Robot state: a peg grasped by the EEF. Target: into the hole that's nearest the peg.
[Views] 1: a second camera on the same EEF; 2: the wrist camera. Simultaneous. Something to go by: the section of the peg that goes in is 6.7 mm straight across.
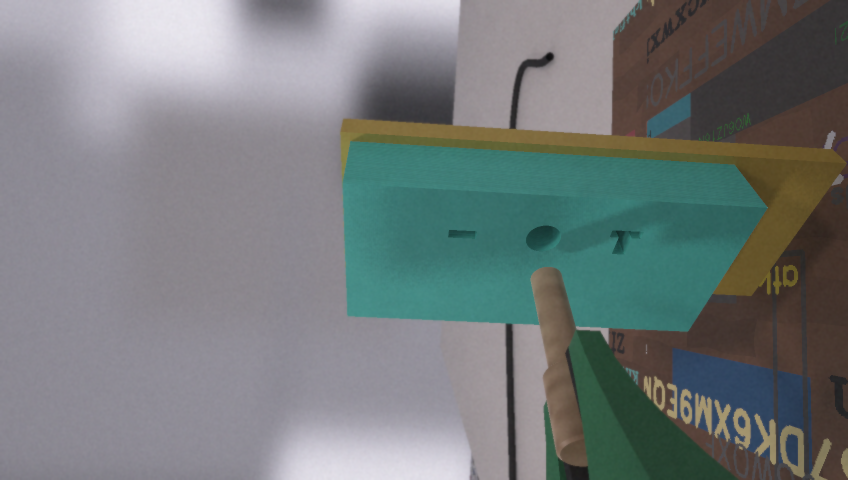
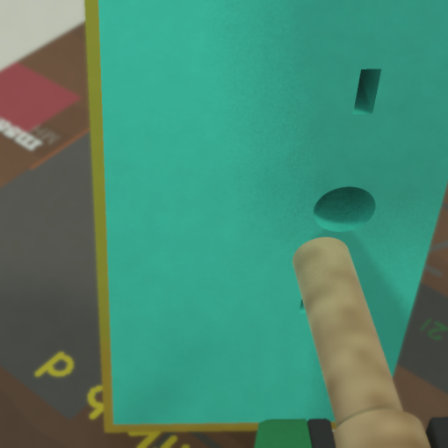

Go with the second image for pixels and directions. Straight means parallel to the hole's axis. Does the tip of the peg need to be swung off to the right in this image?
Yes.

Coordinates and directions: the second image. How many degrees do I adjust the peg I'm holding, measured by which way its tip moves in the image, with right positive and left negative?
3°

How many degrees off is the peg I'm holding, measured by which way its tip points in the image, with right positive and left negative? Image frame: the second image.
-3°

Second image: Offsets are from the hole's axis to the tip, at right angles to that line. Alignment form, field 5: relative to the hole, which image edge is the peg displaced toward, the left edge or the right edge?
Left edge

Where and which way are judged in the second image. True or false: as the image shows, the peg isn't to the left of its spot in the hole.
False

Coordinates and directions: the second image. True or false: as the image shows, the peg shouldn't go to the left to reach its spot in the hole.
True
